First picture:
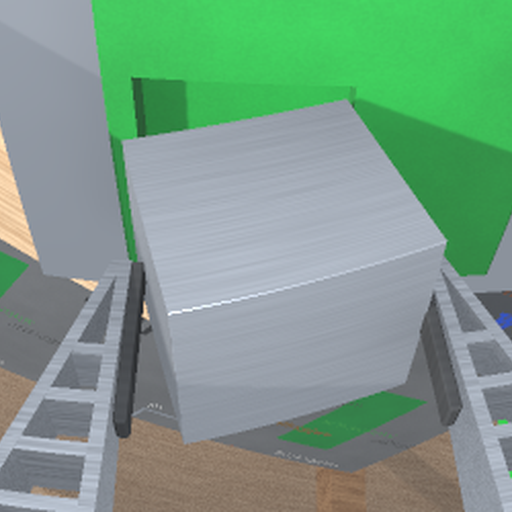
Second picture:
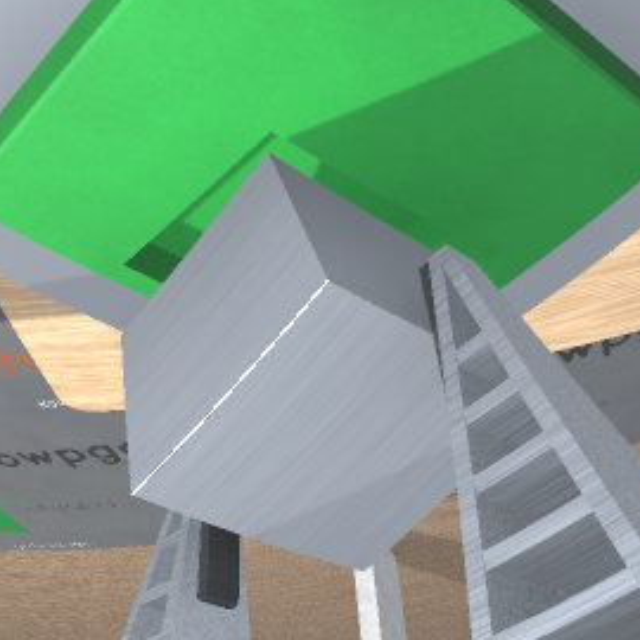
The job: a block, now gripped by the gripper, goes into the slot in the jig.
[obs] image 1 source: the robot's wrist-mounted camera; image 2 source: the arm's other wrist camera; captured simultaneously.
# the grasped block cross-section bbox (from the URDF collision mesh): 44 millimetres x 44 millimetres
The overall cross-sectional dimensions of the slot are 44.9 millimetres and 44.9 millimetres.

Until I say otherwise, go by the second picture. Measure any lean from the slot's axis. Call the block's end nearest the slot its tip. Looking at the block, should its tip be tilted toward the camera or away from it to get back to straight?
toward
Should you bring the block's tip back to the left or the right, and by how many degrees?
The right, 9.5°
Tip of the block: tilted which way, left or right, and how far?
9.5° to the left
